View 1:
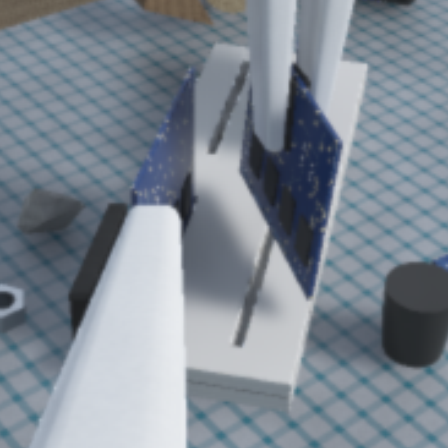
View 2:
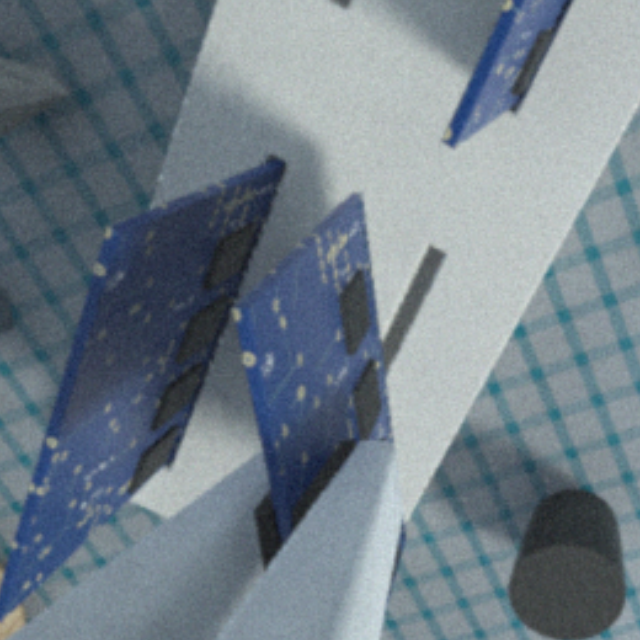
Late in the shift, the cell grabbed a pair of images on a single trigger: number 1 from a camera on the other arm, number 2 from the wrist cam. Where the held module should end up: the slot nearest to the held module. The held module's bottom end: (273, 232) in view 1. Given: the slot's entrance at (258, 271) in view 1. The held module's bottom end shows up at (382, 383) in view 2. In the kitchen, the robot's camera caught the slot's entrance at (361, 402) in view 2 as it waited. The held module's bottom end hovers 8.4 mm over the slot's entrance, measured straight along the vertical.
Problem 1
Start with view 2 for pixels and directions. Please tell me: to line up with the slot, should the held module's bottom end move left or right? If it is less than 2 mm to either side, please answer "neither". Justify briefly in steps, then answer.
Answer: Leading end at (382, 383), slot at (361, 402)
Gap along the axis ≈ 8.4 mm
Pushed straight in, it lands at (394, 365)
Its miss has a component of 37.3 px right
Scale that way ≈ 5.45 px/mm
Offset = 37.3 / 5.45 = 6.8 mm
Answer: left

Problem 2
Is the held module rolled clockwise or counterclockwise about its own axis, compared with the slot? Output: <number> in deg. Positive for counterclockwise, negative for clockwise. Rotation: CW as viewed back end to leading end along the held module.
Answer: 30

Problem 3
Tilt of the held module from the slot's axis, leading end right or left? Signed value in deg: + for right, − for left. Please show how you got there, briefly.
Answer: Leading end at (382, 383)
20 mm back along its center line: (357, 436)
If it were straight, that would be at (348, 433)
The difference has a component of 9.4 px right
At about 6.57 px/mm, that's 9.4 / 6.57 = 1.4 mm
Its back end leans asin(1.4 / 20) = 4° that way, so its leading end points left
Answer: -4

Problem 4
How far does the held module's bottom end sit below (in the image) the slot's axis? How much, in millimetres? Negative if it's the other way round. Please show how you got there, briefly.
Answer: Leading end at (382, 383), slot at (361, 402)
Gap along the axis ≈ 8.4 mm
Pushed straight in, it lands at (394, 365)
Its miss has a component of 37.6 px up in the image
Scale that way ≈ 5.16 px/mm
Offset = 37.6 / 5.16 = 7.3 mm
Answer: -7.3
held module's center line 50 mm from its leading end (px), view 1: (295, 93)
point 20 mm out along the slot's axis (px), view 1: (261, 220)
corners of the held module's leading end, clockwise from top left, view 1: (239, 173), (244, 173), (310, 298), (305, 298)
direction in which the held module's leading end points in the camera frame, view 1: [-0.14, 0.77, 0.62]
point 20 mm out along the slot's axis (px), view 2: (327, 450)
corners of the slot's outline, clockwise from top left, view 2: (427, 244), (444, 254), (305, 534), (291, 527)
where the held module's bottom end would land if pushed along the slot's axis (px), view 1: (271, 253)

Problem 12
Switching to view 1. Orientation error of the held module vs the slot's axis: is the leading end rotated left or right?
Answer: left

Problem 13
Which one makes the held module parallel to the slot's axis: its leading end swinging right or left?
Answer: right
